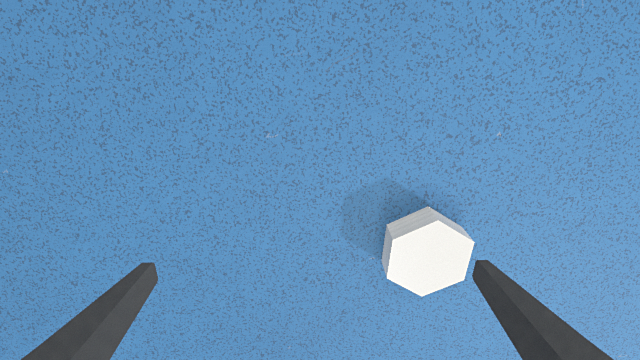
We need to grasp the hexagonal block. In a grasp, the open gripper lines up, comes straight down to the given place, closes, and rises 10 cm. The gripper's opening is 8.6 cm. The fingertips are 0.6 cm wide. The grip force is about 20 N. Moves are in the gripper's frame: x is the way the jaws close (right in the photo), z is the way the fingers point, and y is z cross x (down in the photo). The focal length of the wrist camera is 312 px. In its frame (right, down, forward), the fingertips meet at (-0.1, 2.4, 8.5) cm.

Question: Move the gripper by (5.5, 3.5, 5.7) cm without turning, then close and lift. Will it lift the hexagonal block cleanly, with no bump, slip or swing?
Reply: Yes

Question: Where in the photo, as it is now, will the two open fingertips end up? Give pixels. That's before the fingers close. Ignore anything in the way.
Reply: (340, 251) and (516, 250)

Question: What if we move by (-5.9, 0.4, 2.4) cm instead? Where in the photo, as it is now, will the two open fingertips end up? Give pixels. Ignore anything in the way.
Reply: (18, 234) and (270, 232)

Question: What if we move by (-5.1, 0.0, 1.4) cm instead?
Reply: (9, 242) and (290, 240)

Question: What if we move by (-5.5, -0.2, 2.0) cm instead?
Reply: (12, 227) and (279, 225)

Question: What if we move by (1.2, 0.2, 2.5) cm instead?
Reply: (227, 226) and (474, 224)
